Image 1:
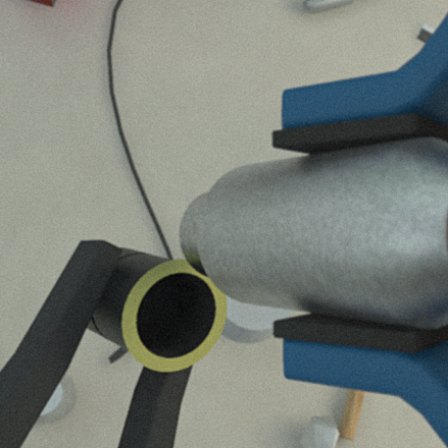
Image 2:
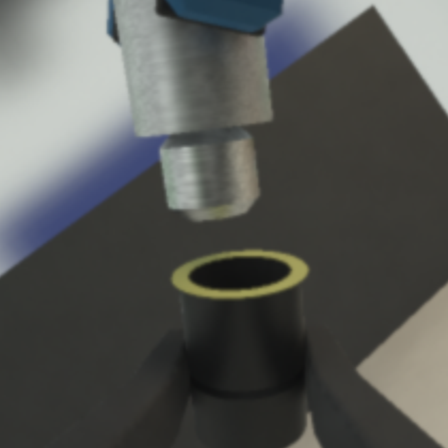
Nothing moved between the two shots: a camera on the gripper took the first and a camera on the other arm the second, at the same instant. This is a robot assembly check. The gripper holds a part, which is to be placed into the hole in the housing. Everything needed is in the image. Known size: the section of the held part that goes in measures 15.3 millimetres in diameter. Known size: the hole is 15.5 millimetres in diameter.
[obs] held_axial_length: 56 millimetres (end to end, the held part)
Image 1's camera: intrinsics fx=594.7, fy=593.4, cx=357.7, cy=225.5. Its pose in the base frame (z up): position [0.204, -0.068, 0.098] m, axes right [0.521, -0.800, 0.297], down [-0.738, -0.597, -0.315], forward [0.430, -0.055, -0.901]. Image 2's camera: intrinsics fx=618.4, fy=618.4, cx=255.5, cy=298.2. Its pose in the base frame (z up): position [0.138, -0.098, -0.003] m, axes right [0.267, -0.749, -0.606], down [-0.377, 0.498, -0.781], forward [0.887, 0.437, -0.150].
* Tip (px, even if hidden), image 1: [213, 234]
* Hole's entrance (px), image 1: [177, 315]
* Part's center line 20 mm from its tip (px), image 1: [283, 233]
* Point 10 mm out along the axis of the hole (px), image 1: [207, 326]
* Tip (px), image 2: [215, 213]
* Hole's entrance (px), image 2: [239, 272]
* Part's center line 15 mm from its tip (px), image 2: [203, 122]
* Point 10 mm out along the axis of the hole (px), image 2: [235, 206]
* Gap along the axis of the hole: 5 mm
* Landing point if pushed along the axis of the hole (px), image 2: [218, 244]
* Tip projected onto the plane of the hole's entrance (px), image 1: [197, 231]

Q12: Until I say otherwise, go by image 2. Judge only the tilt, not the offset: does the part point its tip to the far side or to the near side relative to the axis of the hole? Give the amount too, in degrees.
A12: 5.2° to the near side

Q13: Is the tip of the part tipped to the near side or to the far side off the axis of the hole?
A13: Near side

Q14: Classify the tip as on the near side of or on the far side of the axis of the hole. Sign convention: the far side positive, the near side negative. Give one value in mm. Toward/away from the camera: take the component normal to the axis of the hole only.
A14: 15

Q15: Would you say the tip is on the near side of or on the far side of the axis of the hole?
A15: Far side

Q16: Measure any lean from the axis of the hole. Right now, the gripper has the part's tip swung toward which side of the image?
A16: Right

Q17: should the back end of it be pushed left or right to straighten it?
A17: right

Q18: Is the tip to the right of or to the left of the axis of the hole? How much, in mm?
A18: 3 mm left
